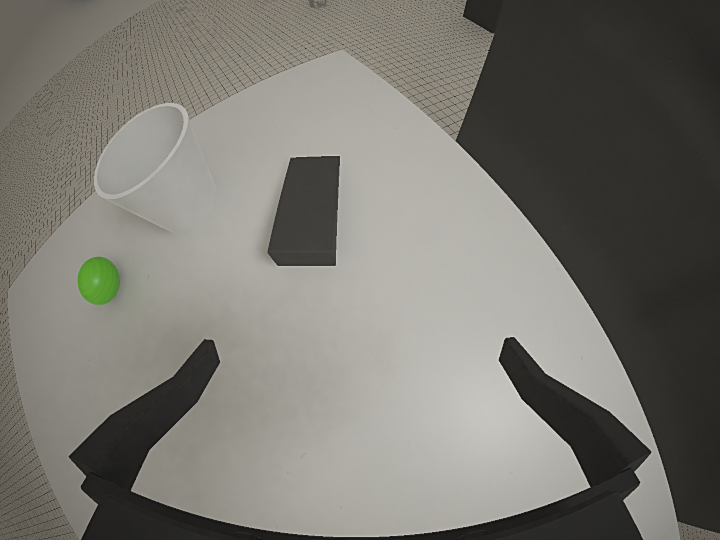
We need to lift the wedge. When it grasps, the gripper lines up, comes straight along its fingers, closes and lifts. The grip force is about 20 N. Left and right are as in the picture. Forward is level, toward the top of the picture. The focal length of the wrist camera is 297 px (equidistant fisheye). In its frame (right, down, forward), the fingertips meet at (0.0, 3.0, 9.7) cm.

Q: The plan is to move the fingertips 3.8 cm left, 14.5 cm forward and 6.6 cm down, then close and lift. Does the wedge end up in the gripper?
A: No
